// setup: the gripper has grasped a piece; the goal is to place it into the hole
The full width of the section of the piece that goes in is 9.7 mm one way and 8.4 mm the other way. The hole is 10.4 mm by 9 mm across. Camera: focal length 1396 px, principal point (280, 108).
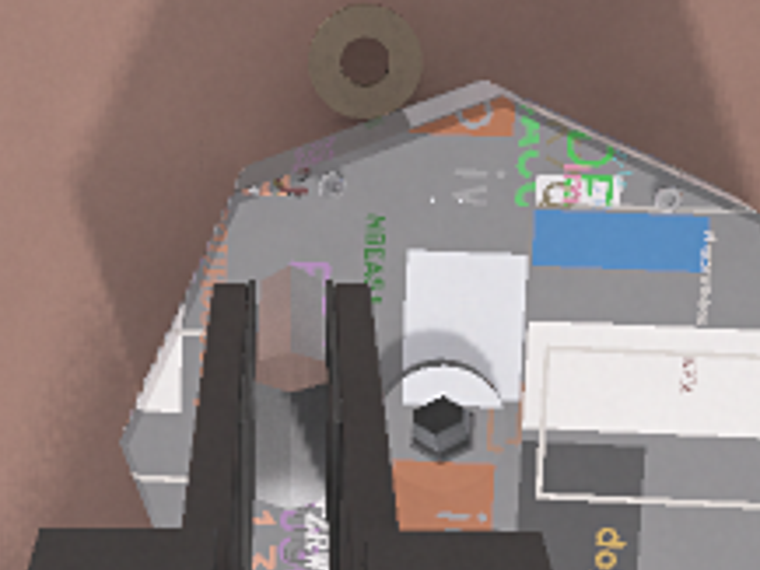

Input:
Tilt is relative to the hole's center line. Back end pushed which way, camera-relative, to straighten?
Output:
Toward the camera.
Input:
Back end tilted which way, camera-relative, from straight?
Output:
Away from the camera.
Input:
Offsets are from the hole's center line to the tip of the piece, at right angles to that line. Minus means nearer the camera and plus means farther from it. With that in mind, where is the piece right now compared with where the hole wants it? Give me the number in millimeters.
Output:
-28 mm
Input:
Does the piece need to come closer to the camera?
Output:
No.
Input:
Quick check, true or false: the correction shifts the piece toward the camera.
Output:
False
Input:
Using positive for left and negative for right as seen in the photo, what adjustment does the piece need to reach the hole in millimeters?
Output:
-20 mm
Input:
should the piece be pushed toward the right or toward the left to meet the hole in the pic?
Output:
toward the right
